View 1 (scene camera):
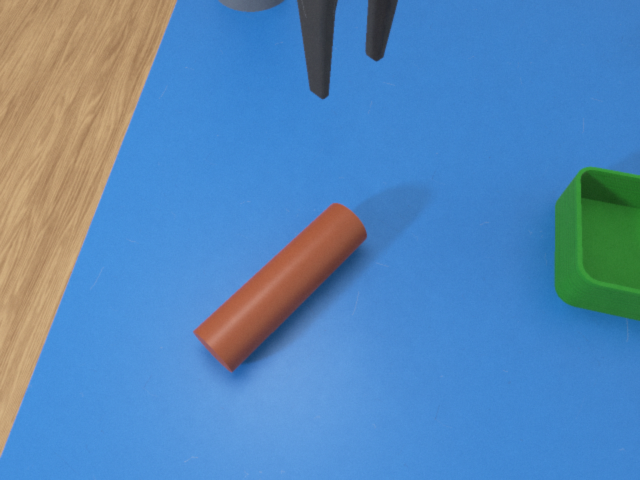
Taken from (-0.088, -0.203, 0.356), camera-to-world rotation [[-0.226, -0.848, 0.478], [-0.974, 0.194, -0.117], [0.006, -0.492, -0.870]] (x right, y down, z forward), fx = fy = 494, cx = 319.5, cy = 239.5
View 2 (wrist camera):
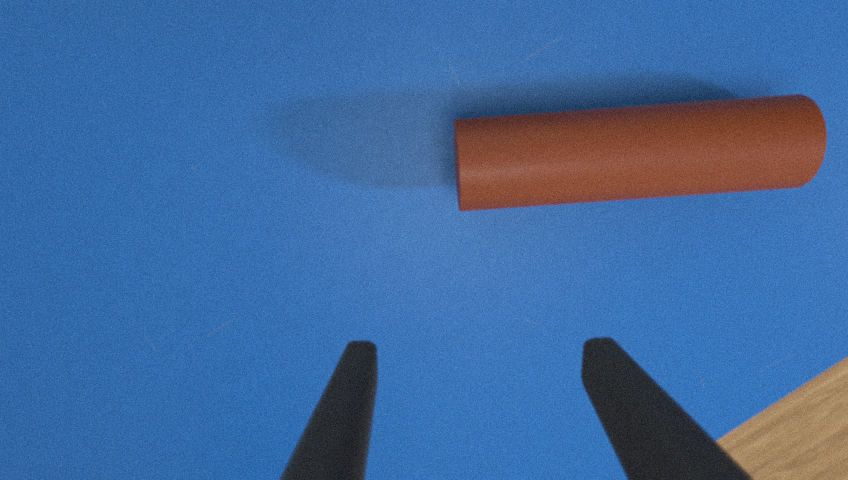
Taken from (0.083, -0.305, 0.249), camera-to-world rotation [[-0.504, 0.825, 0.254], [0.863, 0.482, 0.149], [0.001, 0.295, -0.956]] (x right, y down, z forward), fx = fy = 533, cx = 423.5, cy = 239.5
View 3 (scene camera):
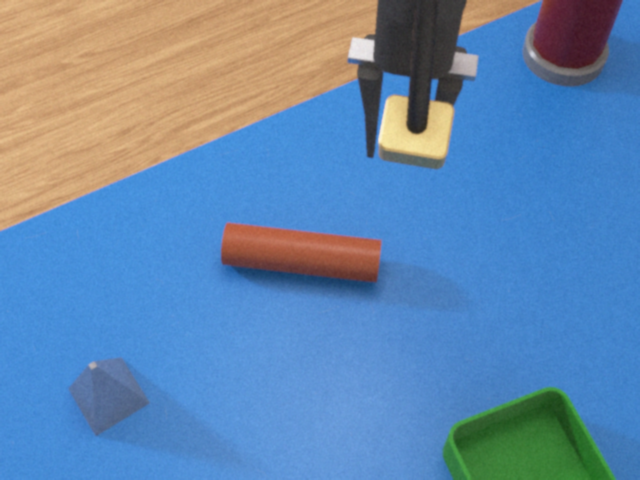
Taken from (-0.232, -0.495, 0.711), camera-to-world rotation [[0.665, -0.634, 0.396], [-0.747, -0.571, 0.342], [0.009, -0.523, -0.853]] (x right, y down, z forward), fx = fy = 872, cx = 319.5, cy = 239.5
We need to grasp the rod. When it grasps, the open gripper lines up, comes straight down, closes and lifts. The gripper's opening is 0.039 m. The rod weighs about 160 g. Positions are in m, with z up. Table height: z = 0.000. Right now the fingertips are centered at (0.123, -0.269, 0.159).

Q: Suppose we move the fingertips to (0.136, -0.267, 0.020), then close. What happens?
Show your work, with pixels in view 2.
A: Open fingertips: (393, 227) and (481, 226)
Their height above the table: 0.020 m
Way in: clear.
Between the pads: nothing. They close 0.002 m to the side of it.
Answer: The fingers miss it, and close on air.
